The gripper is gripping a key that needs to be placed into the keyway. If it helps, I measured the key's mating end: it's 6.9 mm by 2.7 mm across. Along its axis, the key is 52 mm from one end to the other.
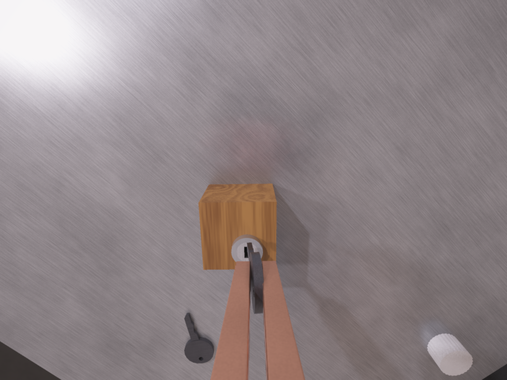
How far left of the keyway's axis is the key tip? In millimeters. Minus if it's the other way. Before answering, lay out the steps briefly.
Leading end at [249, 244], keyway at [247, 252]
Gap along the axis ≈ 6.9 mm
Pushed straight in, it lands at [249, 238]
Its miss has a component of 1.9 px right
Scale that way ≈ 1.67 px/mm
Offset = 1.9 / 1.67 = 1.1 mm
Final answer: -1.1

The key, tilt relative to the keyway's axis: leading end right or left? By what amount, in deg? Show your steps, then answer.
Leading end at [249, 244]
50 mm back along its center line: [259, 297]
If it were straight, that would be at [247, 302]
The difference has a component of 11.6 px right
At about 2.49 px/mm, that's 11.6 / 2.49 = 4.7 mm
Its rear end leans asin(4.7 / 50) = 5° that way, so its leading end points left
Final answer: left, 5 degrees

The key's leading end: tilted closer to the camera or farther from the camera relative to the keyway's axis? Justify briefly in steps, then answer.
If it were straight, the key would be seen about 27° from end-on
It's seen about 25° from end-on
Its rear end leans 27 - 25 = 2° closer to the camera, so its leading end points farther from the camera
Final answer: farther

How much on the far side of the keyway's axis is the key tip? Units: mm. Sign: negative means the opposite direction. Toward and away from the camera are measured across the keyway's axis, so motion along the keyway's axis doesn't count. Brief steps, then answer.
Leading end at [249, 244], keyway at [247, 252]
Gap along the axis ≈ 6.9 mm
Pushed straight in, it lands at [249, 238]
Its miss has a component of 13.6 px closer to the camera
Scale that way ≈ 1.5 px/mm
Offset = 13.6 / 1.5 = 9.1 mm
Final answer: -9.1

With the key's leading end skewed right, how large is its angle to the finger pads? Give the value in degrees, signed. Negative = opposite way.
-5

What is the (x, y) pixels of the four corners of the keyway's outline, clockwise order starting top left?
[244, 246], [249, 246], [250, 257], [244, 257]

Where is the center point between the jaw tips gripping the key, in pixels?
[256, 268]

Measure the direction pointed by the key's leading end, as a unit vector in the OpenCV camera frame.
[-0.09, -0.24, 0.97]

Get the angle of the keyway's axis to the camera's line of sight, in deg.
29 degrees
